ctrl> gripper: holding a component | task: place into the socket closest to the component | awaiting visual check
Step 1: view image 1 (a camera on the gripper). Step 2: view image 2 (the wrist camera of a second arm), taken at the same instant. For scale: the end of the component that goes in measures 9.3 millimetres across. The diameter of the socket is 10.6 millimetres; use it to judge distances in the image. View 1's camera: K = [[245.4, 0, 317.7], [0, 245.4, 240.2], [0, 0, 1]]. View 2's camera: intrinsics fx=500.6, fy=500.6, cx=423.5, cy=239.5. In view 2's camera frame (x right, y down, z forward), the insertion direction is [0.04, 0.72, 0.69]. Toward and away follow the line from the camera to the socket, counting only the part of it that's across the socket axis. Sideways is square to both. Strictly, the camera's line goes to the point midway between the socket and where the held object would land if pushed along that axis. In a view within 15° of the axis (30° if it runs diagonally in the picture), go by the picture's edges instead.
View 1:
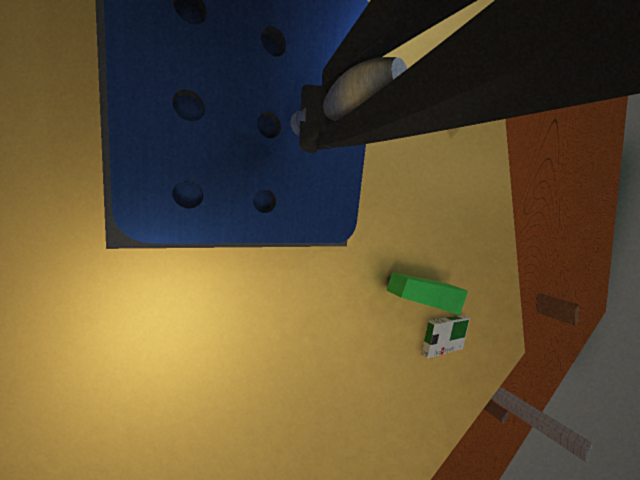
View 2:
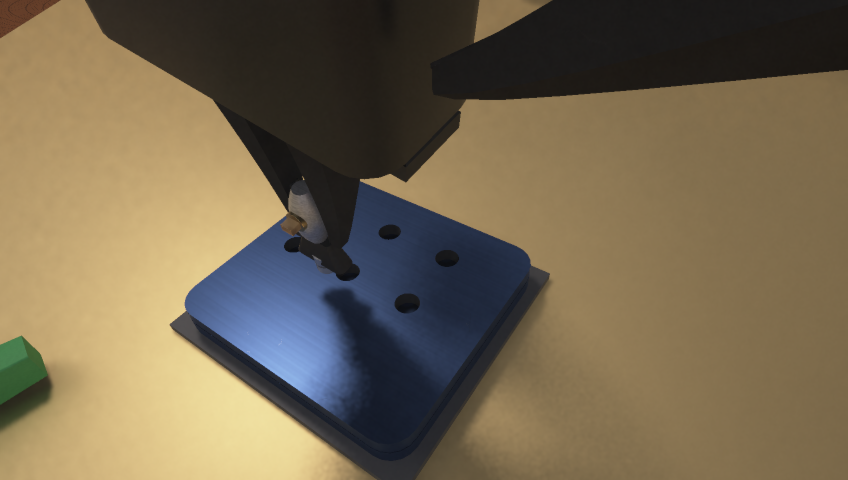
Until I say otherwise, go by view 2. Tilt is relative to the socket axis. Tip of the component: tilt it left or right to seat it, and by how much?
Left by 2.8°
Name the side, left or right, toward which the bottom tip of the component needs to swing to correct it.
left
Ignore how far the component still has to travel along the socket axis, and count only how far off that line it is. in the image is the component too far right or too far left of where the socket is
too far left
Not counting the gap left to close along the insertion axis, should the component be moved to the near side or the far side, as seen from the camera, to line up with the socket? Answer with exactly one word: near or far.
far
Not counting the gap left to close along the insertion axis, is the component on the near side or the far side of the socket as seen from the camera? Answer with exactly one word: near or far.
near
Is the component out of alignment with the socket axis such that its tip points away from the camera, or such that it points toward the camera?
away
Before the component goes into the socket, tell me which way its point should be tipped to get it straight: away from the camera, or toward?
Toward
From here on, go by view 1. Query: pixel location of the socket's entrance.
(269, 125)
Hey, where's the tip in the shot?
(300, 124)
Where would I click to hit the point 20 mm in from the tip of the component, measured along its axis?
(332, 108)
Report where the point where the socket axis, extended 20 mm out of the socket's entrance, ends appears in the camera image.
(286, 112)
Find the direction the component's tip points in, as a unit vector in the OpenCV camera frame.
[-0.60, -0.09, 0.79]
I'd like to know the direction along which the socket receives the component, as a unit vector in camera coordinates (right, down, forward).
[-0.48, -0.18, 0.86]
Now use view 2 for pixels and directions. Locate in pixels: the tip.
(328, 265)
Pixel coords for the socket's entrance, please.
(347, 272)
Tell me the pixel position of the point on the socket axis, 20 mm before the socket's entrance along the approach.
(340, 239)
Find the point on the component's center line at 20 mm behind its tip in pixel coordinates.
(318, 235)
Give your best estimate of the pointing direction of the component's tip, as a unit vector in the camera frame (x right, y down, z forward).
[0.04, 0.60, 0.80]
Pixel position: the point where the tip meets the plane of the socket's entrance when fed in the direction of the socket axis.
(333, 284)
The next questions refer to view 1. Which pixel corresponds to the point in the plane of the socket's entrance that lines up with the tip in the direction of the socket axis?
(288, 131)
